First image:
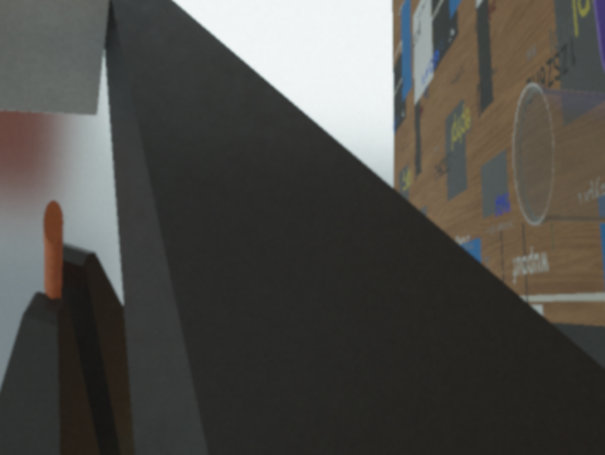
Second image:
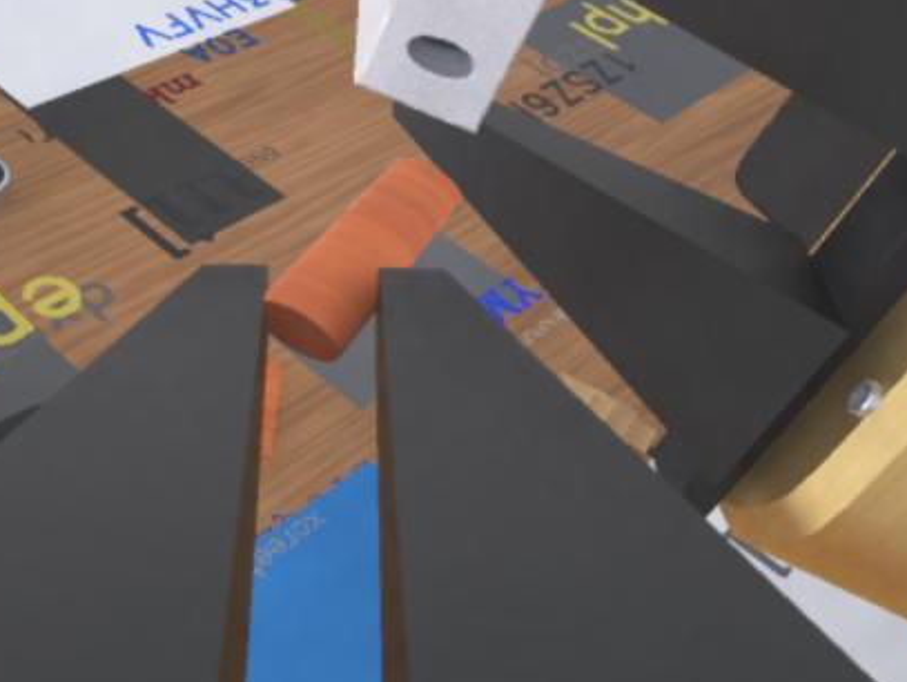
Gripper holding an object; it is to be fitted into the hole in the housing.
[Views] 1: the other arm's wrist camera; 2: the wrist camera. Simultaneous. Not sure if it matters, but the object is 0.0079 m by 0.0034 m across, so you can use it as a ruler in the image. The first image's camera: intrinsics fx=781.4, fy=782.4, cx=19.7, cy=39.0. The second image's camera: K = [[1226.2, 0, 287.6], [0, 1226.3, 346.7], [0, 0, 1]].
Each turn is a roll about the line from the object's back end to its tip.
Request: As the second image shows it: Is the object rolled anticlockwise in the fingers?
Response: no
